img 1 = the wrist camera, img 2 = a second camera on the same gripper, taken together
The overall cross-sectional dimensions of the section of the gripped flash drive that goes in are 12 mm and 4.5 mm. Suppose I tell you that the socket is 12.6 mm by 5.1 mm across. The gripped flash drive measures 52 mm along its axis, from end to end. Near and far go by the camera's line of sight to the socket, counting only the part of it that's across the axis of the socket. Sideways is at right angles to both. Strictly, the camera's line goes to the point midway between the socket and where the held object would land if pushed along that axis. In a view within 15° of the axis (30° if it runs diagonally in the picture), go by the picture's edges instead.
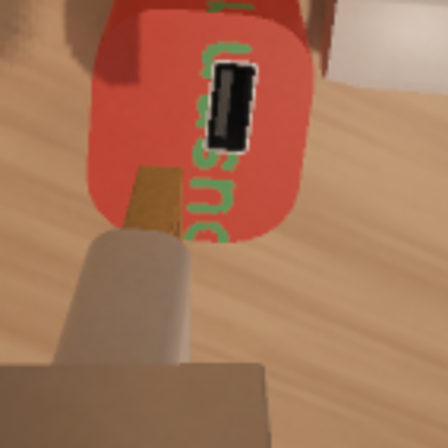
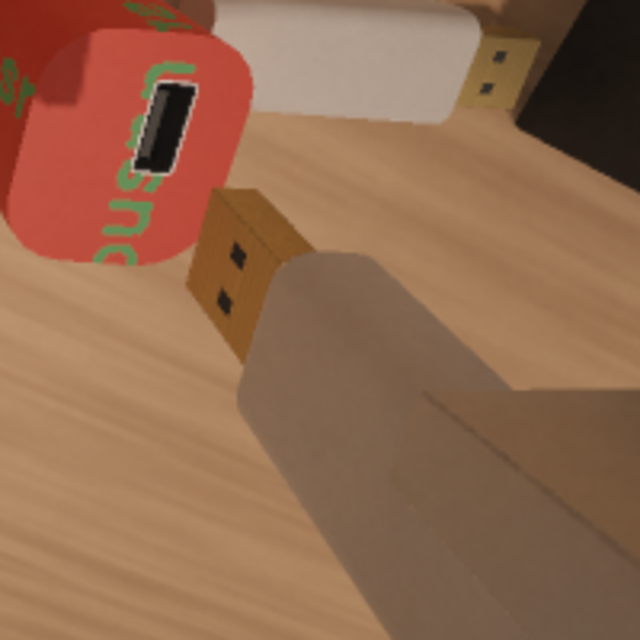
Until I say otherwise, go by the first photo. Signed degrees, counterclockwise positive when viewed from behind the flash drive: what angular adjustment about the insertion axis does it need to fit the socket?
-4
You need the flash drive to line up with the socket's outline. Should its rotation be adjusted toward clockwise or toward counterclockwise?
It should be adjusted toward clockwise.
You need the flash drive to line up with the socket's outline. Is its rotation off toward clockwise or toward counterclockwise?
It's off toward counterclockwise.
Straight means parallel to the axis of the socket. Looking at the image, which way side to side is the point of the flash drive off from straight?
Right
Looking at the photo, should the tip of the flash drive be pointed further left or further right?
It should be pointed further left.
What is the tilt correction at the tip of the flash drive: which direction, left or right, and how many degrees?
Left, 4°
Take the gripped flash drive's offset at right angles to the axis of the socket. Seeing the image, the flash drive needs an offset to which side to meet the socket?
The right
